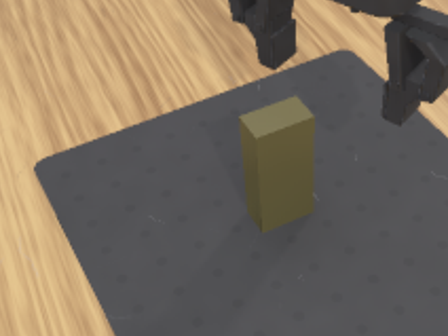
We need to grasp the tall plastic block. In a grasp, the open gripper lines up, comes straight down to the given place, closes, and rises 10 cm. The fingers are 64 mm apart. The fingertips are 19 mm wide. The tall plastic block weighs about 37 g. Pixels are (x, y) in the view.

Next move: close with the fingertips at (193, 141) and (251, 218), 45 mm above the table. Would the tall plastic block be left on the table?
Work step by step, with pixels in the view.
Way in: clear.
Between the pads: nothing. They close 8 mm to the side of it.
Answer: Yes.
